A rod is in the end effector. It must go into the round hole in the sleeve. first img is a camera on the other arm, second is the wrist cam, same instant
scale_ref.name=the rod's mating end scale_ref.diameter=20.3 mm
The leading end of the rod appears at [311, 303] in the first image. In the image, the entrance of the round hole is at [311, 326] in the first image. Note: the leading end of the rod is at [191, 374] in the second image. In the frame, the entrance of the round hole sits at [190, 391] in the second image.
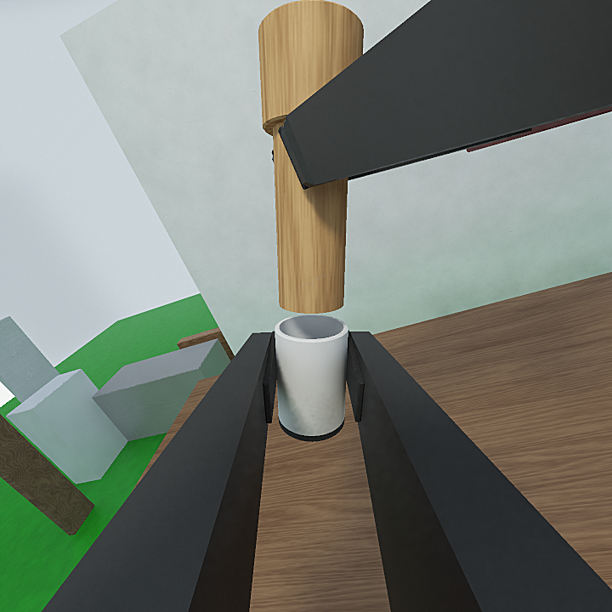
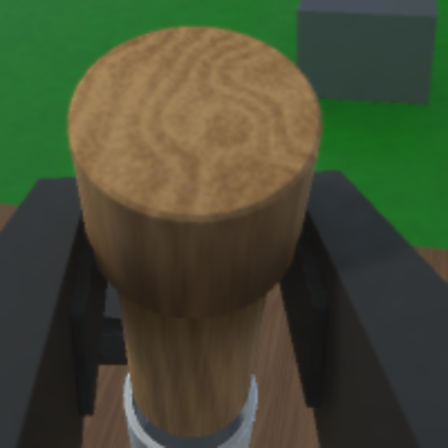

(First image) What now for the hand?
It's lined up and straight, so push it straight in.
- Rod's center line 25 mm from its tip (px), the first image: [311, 220]
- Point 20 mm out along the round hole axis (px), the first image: [311, 264]
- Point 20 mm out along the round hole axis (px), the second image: [191, 344]
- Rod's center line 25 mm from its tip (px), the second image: [192, 307]
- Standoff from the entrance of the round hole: 7.7 mm
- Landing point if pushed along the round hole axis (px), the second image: [190, 391]
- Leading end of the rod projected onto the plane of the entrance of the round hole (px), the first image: [311, 326]
